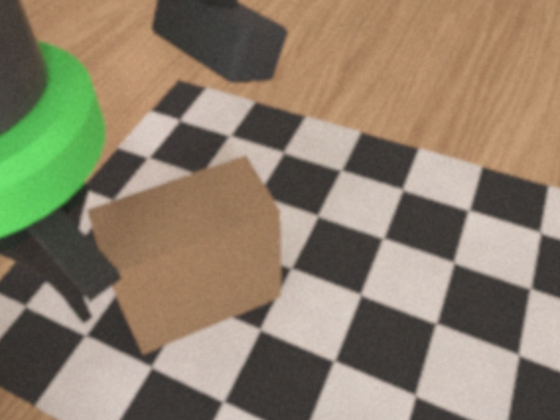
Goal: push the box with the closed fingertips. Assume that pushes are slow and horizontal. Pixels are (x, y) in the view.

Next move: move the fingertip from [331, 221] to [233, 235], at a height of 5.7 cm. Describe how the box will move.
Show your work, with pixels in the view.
In the view, it goes mostly left.
The center of mass is at [193, 257]. Projected to the push's height, it's at [189, 242].
The push's line passes through the center of mass.
Pushing left, through the center of mass, slides it with almost no turn.
Answer: It slides along with almost no turn.
